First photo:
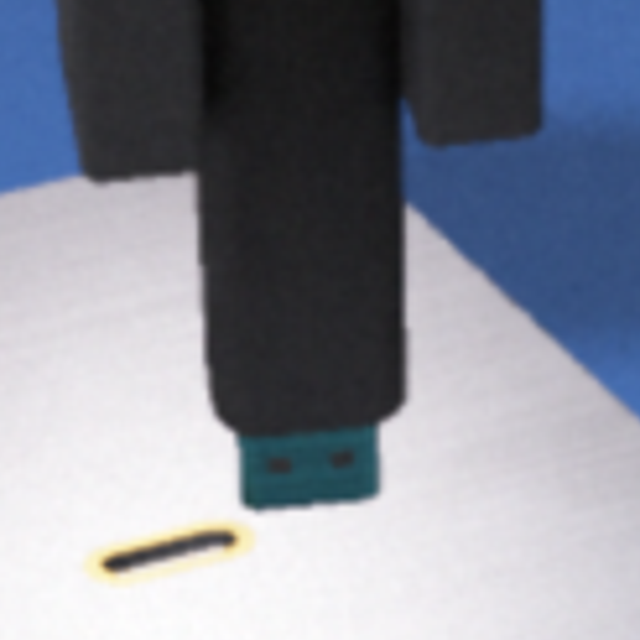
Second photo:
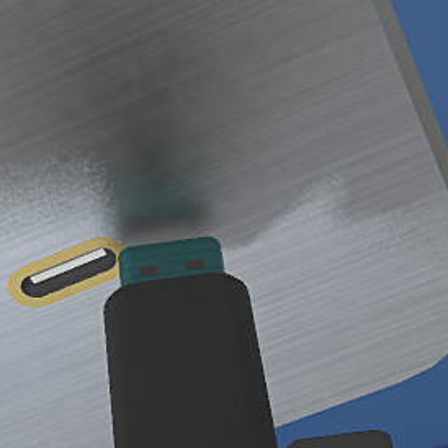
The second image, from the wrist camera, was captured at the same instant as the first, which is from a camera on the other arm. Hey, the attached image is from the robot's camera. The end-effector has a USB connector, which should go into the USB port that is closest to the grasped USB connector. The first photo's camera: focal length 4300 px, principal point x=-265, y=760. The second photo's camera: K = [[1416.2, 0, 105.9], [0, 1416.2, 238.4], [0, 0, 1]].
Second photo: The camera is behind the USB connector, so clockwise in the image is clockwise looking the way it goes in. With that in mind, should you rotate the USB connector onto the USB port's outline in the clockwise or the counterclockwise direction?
Rotate it in the counterclockwise direction.

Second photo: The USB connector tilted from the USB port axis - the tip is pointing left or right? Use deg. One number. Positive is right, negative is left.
+1

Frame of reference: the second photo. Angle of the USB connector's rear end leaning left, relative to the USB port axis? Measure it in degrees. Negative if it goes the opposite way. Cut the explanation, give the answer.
+1

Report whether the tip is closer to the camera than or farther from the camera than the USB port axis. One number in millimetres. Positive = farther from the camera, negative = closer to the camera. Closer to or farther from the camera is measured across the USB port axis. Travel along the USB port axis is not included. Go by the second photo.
-2.4

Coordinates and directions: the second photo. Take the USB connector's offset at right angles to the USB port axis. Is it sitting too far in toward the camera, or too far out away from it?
Too far in toward the camera
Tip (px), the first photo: x=310, y=499
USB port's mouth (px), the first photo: x=169, y=552
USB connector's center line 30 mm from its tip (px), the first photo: x=293, y=31
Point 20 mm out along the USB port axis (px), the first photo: x=159, y=244
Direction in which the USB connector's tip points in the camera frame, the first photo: [0.11, 0.80, 0.59]
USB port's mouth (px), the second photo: x=68, y=272
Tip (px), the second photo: x=169, y=250
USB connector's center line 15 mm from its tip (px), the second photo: x=188, y=392
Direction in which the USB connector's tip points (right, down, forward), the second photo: [-0.06, -0.68, 0.73]
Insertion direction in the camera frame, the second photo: [-0.08, -0.66, 0.75]
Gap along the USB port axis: 1.5 mm
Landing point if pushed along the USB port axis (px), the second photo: x=167, y=238
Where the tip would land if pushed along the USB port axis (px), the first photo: x=310, y=520
